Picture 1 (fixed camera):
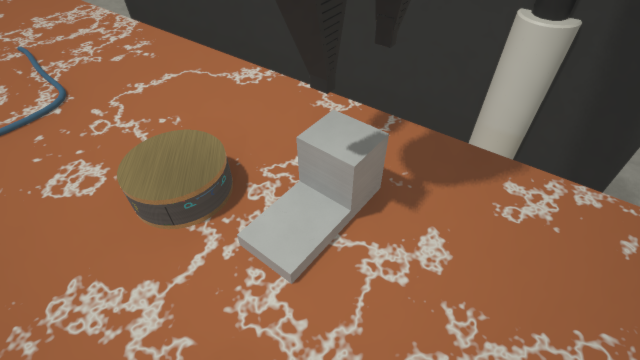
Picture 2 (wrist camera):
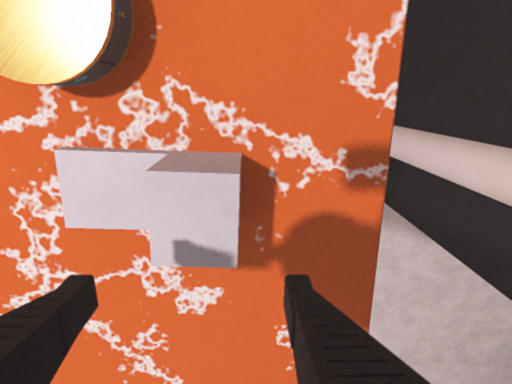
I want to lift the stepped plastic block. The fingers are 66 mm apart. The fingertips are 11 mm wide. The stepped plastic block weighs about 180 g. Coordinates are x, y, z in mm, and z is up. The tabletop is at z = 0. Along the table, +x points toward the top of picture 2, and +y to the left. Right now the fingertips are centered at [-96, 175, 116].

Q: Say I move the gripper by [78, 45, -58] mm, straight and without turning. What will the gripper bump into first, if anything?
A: Nothing

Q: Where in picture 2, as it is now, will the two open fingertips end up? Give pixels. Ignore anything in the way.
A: [28, 66] and [175, 70]

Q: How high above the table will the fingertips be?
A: 58 mm
